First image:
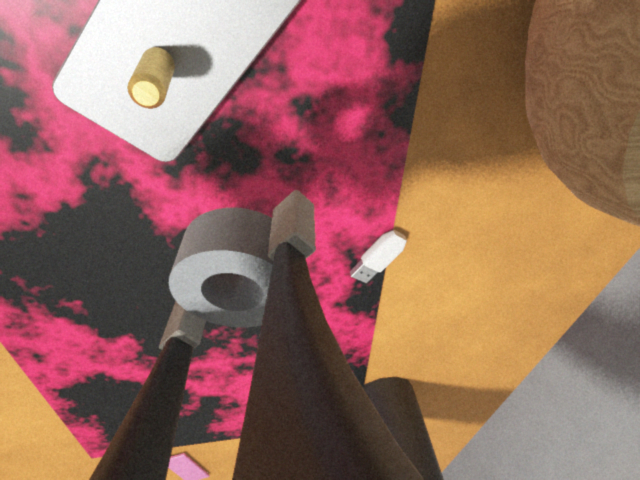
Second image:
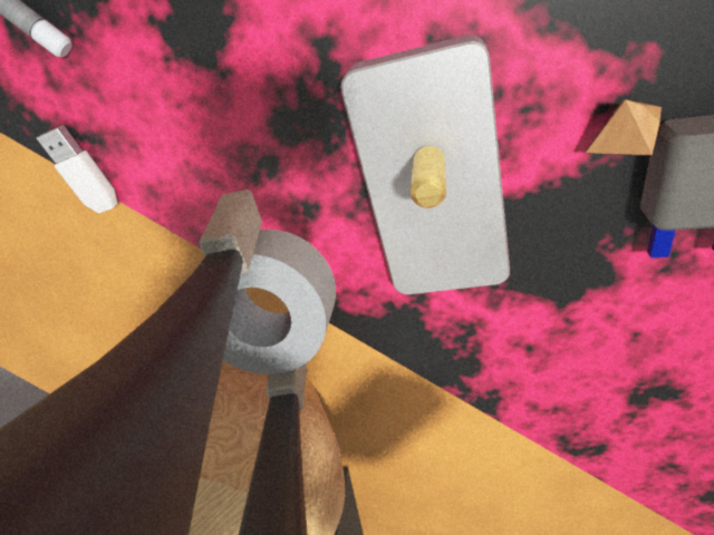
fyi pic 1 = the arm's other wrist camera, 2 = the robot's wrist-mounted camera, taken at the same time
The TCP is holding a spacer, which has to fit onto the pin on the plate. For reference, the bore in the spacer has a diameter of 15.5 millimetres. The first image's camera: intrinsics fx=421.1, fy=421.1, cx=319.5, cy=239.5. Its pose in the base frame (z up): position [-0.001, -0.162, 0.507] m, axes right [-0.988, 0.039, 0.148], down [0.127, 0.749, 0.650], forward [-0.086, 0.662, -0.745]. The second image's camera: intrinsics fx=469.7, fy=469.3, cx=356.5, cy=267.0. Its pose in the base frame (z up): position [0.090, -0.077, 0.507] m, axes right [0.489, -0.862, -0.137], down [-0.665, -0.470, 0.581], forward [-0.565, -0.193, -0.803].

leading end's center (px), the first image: (241,249)
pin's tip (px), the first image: (145,93)
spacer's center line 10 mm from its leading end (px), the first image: (235,277)
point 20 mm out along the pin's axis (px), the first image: (133,123)
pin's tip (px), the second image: (428,195)
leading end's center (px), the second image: (275,286)
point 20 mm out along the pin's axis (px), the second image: (426,228)
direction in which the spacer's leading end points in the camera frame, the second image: [0.11, -0.43, 0.90]
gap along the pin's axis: 43 mm
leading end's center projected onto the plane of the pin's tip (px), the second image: (311,205)
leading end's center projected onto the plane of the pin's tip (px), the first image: (240,167)
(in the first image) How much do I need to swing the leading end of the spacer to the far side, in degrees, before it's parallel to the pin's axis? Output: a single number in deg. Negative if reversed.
7
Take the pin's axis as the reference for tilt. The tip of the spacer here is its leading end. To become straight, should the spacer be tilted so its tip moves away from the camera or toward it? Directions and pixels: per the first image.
It should be tilted so its tip moves away from the camera.
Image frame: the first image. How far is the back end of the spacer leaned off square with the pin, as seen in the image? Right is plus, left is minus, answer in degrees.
-8°
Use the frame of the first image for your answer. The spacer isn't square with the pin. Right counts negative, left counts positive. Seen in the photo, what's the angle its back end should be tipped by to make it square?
-8°
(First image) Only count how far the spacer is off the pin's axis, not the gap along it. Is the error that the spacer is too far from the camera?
Yes
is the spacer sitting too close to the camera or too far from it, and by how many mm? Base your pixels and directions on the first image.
too far from the camera, 19 mm
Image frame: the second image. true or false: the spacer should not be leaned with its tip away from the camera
true
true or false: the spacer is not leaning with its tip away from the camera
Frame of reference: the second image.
false
